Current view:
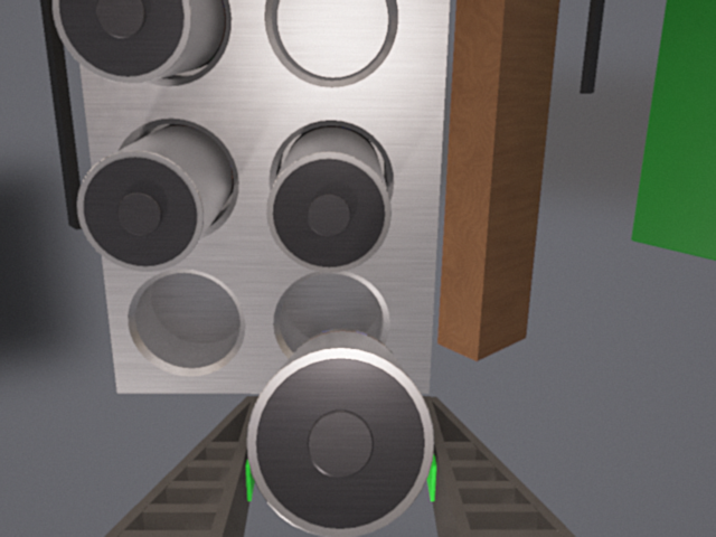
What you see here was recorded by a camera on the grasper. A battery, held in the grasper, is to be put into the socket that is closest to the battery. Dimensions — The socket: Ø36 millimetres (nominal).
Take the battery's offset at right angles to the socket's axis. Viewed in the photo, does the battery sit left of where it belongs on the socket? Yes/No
No
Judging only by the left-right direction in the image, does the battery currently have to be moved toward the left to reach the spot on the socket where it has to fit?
Yes
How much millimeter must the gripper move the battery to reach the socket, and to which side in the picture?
3.9 mm to the left
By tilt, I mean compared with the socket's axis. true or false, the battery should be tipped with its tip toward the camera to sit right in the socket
true
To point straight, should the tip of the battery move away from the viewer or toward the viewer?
toward
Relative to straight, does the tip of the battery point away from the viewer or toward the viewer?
away
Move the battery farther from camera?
Yes
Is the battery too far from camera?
No
